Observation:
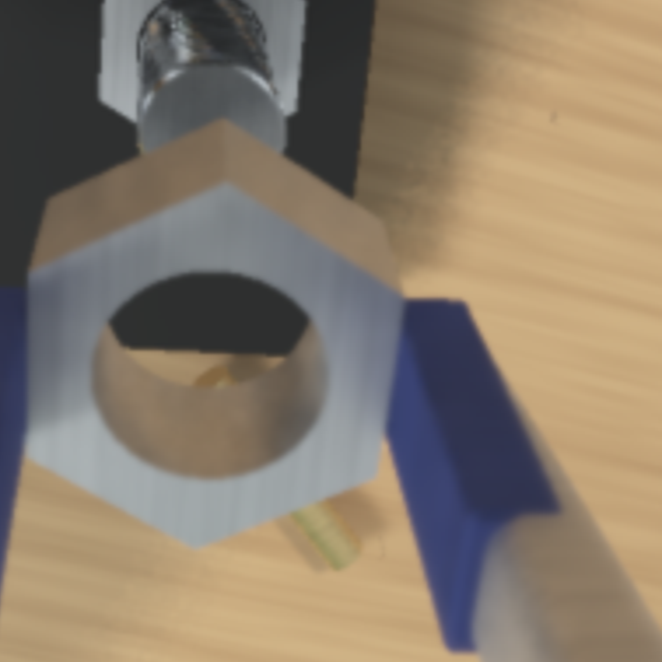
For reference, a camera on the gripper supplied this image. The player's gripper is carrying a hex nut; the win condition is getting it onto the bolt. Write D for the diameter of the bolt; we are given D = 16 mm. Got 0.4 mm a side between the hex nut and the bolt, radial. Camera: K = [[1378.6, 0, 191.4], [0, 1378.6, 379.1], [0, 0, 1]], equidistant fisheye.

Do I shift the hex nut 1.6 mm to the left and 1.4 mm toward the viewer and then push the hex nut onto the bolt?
No. That move goes the wrong way. Move the hex nut 1.6 mm to the right and 1.4 mm toward the viewer. Then guide it straight on.
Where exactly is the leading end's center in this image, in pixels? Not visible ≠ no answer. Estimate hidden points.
(208, 294)
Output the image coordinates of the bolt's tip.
(211, 132)
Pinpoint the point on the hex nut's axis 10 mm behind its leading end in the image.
(209, 355)
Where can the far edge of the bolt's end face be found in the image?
(217, 197)
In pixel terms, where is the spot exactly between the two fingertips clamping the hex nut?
(208, 352)
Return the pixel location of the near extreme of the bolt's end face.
(204, 65)
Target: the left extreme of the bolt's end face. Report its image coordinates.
(142, 139)
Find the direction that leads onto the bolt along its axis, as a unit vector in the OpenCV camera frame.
[-0.02, -0.46, 0.89]
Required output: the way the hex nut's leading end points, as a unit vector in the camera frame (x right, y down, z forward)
[0.00, -0.49, 0.87]
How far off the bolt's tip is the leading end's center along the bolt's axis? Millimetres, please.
38.2 mm
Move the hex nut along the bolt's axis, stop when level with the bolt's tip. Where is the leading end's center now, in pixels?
(197, 146)
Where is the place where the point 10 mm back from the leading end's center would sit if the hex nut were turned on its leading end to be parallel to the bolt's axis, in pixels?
(213, 350)
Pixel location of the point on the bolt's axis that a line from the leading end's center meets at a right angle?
(228, 276)
